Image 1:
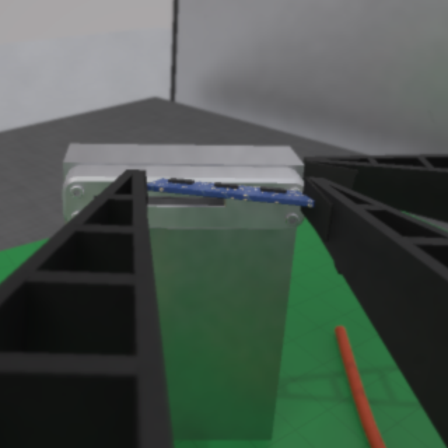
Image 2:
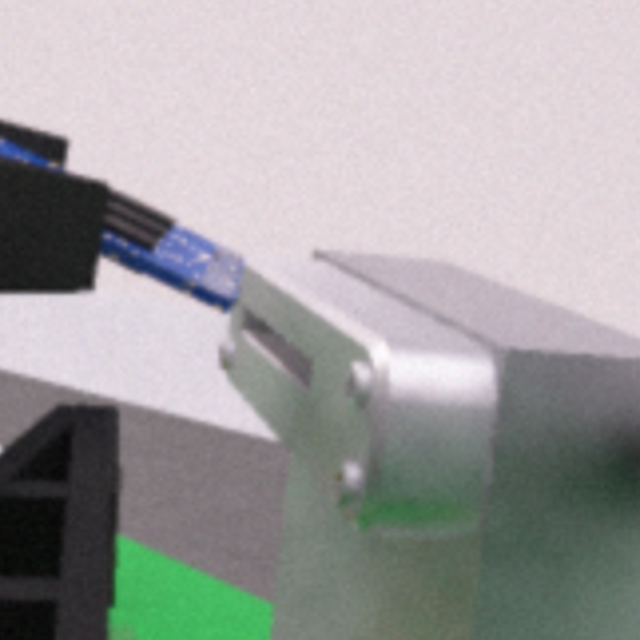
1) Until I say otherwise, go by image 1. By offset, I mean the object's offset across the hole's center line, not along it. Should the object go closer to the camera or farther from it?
Farther
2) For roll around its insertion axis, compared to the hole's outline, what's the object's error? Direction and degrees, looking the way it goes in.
Clockwise 2.3°
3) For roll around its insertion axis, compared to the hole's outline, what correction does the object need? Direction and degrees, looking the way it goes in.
Counterclockwise 2.3°
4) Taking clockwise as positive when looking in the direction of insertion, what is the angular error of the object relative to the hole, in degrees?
2.3°
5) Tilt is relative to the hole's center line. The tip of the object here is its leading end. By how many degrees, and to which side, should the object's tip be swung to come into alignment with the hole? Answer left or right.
5.4 degrees, left
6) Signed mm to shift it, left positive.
25 mm
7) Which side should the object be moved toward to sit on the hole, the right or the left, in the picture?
left
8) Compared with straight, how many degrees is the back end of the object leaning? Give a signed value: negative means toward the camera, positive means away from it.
-22.0°
